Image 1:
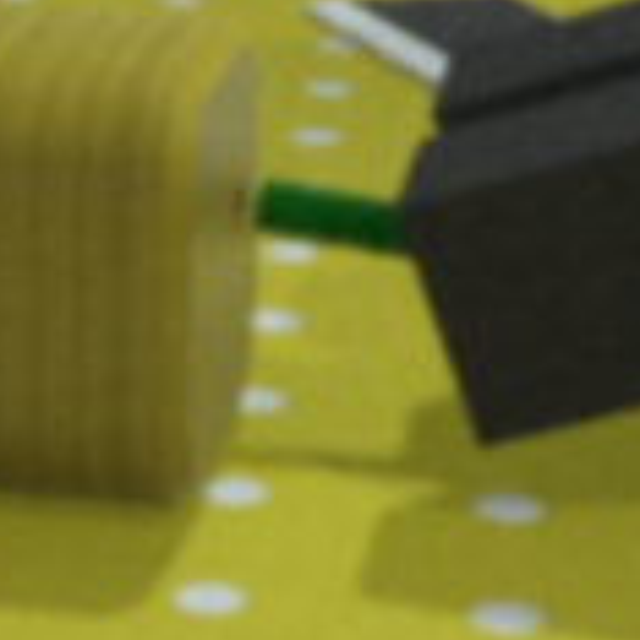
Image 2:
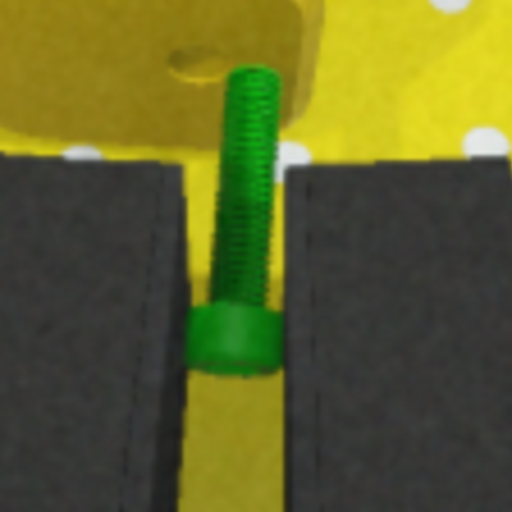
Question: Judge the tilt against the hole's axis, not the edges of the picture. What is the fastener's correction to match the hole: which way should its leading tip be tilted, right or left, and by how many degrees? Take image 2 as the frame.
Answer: Left, 3 degrees
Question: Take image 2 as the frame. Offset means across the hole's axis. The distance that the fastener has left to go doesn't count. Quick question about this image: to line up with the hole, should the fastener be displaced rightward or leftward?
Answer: It should be displaced leftward.
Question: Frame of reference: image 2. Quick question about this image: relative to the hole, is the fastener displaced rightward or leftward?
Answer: It's displaced rightward.
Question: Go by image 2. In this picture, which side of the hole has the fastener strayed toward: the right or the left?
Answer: It has strayed toward the right.
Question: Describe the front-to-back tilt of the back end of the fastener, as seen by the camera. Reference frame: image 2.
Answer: Leaning away from the camera
